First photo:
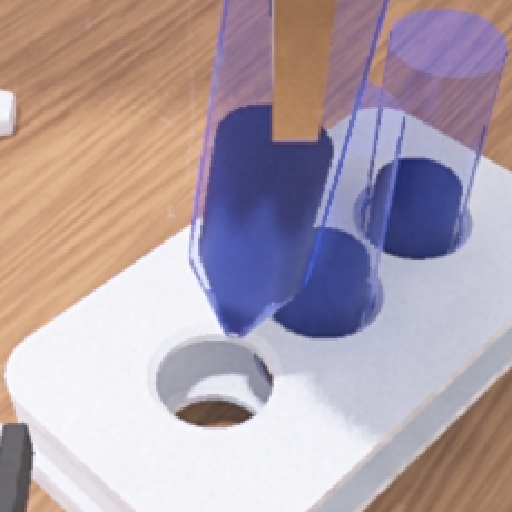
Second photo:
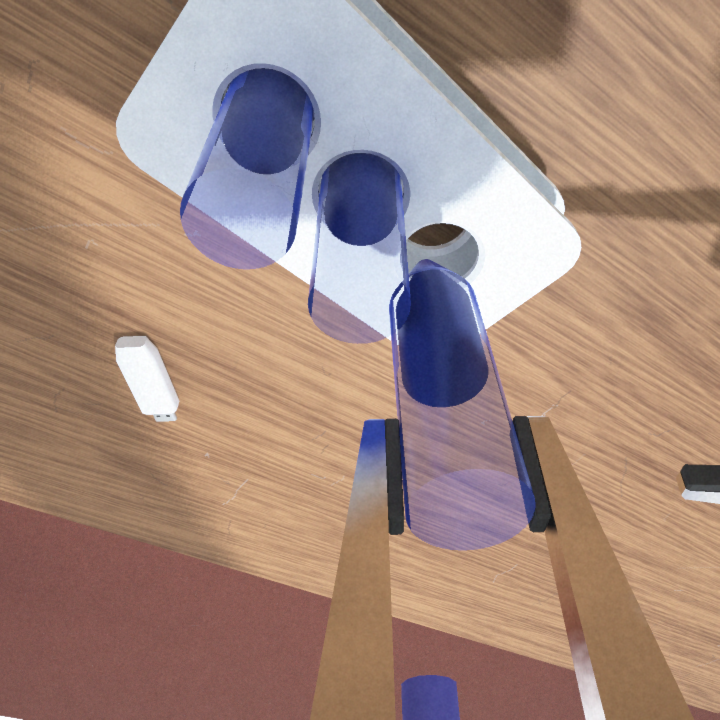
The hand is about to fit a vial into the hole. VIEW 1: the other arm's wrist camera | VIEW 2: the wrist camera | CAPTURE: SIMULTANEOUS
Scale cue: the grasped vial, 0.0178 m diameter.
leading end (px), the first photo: x=235, y=327
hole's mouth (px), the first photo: x=214, y=374
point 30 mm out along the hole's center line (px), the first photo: x=216, y=238
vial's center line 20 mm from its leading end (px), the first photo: x=254, y=237
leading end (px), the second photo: x=425, y=267
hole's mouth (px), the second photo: x=439, y=260
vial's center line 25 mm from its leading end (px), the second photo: x=437, y=333
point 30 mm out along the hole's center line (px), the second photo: x=452, y=349
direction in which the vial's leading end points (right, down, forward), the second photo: [-0.01, -0.62, 0.78]
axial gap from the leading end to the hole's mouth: 6.9 mm
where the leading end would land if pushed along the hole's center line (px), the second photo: x=423, y=250
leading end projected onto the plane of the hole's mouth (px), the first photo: x=234, y=355
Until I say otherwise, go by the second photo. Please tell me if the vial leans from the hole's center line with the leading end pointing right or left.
left
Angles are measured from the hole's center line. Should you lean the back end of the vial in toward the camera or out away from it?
away
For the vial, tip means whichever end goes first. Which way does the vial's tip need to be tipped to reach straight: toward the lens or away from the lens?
Toward the lens, by 6°.
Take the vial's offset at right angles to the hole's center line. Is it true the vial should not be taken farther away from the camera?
No
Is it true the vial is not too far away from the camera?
Yes
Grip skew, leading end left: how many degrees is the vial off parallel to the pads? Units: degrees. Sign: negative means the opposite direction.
1
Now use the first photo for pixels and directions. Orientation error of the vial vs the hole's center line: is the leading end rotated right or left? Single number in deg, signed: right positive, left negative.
-6
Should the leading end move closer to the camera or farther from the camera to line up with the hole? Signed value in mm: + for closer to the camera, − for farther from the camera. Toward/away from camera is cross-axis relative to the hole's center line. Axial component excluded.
3.9
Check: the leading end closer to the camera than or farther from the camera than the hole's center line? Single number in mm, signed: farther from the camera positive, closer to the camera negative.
3.9
